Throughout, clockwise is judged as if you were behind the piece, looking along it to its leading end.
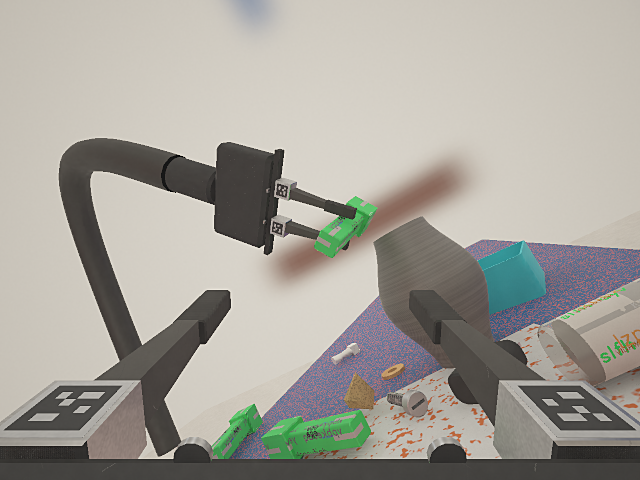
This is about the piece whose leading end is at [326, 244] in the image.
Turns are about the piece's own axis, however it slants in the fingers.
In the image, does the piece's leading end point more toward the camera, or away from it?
Toward
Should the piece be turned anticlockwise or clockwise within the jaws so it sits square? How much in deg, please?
13° clockwise
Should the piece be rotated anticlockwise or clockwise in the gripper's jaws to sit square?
Clockwise
